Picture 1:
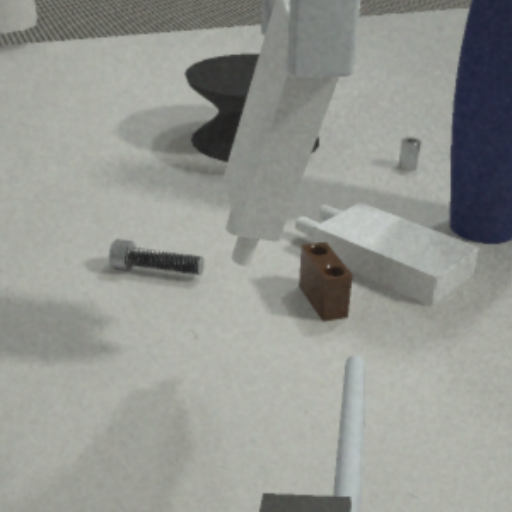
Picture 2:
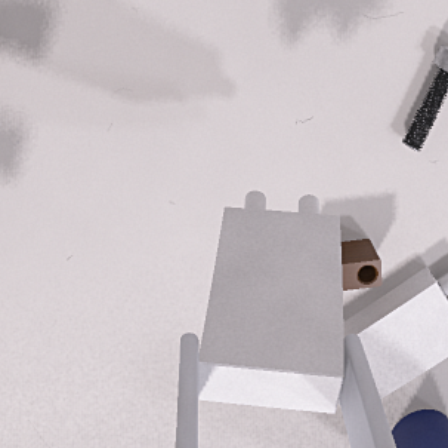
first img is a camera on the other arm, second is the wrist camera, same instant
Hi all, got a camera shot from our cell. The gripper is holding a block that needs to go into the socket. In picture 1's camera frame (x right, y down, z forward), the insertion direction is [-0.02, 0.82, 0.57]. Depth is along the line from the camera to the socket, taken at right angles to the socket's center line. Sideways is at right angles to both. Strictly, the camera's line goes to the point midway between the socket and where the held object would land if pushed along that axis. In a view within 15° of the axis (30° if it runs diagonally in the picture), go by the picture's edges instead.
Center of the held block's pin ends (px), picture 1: [237, 245]
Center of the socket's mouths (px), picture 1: [326, 259]
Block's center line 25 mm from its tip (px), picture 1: [259, 179]
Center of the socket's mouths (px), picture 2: [345, 277]
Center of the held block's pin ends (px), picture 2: [282, 200]
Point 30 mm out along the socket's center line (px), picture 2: [362, 320]
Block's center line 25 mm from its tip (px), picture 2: [279, 252]
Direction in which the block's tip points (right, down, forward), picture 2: [0.25, -0.68, 0.69]
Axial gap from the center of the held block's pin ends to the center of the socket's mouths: 24.2 mm
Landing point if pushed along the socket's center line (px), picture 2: [273, 174]
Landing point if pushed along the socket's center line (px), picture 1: [237, 307]
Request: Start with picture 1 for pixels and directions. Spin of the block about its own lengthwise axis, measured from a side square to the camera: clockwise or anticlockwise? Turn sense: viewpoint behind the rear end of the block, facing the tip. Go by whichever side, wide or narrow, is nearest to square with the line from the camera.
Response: Anticlockwise
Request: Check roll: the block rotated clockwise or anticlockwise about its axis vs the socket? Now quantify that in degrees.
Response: 8 degrees clockwise
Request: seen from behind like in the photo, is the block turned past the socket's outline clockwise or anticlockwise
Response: clockwise
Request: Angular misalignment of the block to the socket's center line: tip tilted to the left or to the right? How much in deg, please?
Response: 15 degrees left
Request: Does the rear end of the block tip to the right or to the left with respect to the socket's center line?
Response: Right
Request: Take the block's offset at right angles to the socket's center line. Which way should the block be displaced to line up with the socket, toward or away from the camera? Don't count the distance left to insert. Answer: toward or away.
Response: away
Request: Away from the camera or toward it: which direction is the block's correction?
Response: Away from the camera.
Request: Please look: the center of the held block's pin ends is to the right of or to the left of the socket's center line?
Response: Left
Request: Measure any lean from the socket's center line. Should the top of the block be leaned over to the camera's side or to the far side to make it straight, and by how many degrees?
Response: To the far side, 5 degrees.
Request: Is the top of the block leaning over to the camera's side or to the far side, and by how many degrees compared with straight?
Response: To the camera's side, 5 degrees.
